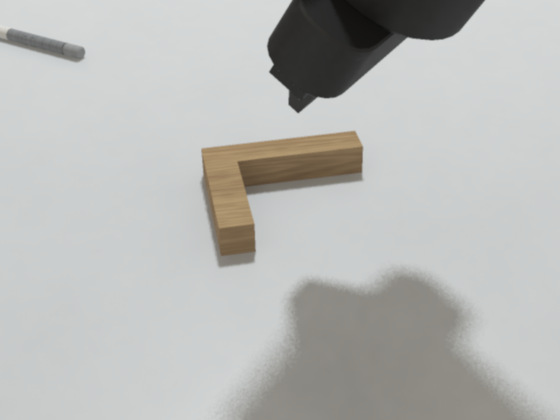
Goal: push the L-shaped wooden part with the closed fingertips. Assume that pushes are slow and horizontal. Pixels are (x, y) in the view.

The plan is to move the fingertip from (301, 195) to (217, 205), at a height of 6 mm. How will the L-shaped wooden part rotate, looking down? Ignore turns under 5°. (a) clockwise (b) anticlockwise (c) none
a
